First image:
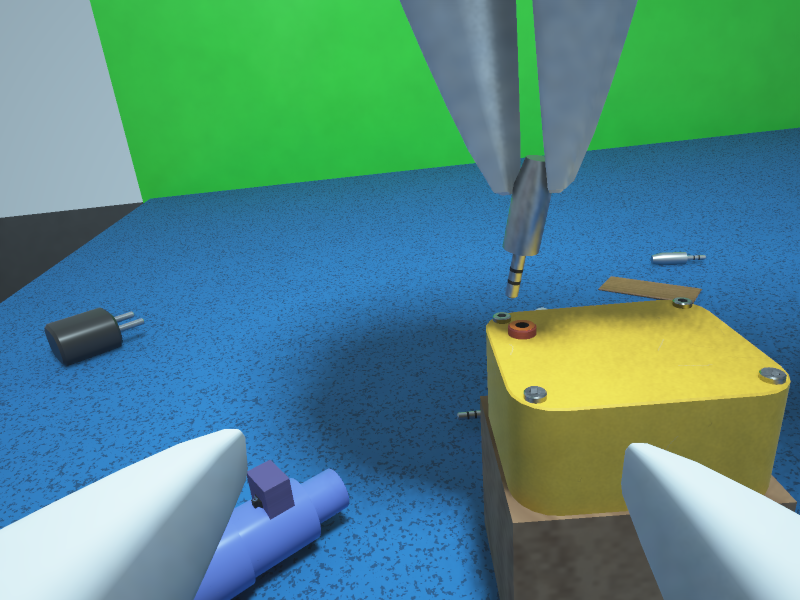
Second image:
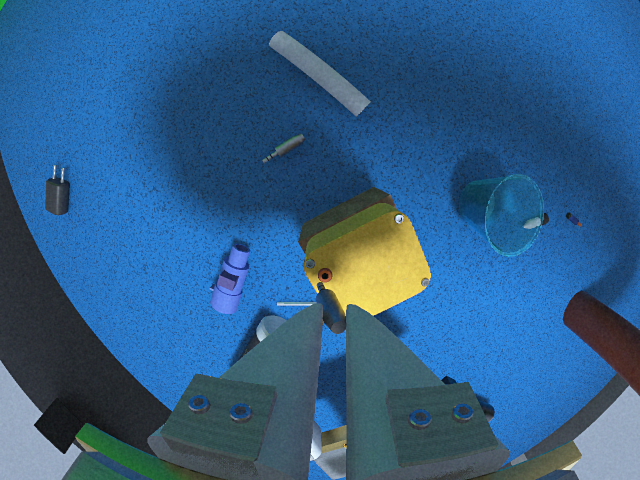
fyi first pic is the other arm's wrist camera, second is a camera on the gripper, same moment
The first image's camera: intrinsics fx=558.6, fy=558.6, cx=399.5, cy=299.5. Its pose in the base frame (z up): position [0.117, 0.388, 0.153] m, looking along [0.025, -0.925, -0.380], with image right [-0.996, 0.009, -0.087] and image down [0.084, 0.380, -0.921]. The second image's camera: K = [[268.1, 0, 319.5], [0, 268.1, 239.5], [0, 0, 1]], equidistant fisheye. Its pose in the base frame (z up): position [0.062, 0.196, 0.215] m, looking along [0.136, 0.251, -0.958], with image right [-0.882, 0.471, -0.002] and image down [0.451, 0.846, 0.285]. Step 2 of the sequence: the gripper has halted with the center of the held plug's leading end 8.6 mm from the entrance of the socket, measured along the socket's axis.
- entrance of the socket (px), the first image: (522, 325)
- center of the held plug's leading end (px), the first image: (511, 296)
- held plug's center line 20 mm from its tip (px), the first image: (525, 226)
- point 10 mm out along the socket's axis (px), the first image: (522, 291)
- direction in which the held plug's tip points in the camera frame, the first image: [-0.08, 0.88, 0.48]
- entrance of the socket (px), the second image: (325, 276)
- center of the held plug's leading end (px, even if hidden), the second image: (319, 284)
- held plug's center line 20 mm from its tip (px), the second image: (328, 304)
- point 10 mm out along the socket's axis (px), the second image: (325, 284)
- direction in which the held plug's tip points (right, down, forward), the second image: [-0.20, -0.30, 0.94]
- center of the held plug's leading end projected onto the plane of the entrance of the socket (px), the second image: (319, 277)
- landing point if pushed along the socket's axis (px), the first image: (511, 324)
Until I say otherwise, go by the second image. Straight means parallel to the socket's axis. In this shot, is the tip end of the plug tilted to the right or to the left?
It's tilted to the left.
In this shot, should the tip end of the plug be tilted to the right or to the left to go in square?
It should be tilted to the right.
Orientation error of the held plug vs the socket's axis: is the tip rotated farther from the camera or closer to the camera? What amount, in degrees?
1 degree closer
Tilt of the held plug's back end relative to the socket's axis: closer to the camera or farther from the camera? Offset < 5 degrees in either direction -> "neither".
neither
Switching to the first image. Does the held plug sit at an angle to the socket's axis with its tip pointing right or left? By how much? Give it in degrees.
11 degrees left
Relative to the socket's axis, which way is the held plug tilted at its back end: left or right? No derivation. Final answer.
right
